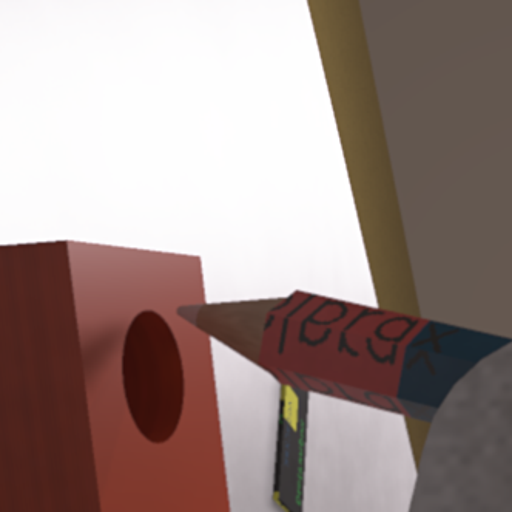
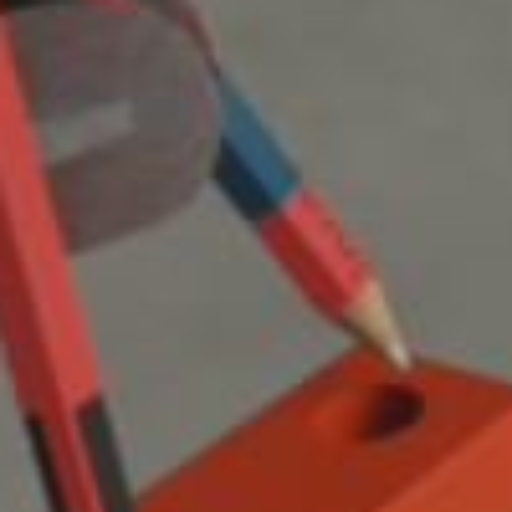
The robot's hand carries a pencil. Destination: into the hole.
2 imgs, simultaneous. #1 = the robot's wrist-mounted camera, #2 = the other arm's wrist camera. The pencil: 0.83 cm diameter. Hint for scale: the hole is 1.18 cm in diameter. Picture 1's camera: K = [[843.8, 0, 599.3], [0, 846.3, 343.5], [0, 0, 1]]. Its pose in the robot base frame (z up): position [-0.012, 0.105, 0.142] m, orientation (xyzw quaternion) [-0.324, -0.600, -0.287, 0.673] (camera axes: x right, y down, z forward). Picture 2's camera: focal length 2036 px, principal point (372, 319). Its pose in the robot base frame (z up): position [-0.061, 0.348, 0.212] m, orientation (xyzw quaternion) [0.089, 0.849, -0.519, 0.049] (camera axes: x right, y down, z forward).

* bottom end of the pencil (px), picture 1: (179, 310)
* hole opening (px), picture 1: (155, 376)
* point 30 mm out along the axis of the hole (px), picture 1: (496, 345)
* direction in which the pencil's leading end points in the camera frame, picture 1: [-0.95, -0.21, 0.22]
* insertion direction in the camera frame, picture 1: [-0.99, 0.09, -0.07]
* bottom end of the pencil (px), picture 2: (404, 367)
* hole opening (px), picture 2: (369, 412)
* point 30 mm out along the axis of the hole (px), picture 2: (314, 147)
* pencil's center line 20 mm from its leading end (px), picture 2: (292, 224)
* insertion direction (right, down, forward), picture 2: [0.18, 0.87, 0.46]
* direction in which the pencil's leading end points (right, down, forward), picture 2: [0.56, 0.73, 0.39]
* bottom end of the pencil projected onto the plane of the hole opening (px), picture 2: (408, 387)
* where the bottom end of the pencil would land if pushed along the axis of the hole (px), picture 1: (150, 313)
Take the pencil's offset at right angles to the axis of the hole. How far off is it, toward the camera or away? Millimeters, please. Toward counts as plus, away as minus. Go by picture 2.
-3 mm
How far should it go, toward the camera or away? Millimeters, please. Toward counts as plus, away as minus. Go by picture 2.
+3 mm
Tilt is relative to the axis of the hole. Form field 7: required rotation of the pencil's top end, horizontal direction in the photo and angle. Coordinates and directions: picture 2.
Right, 24.2°
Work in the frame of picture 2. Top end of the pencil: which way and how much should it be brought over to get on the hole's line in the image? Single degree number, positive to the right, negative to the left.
24.2°
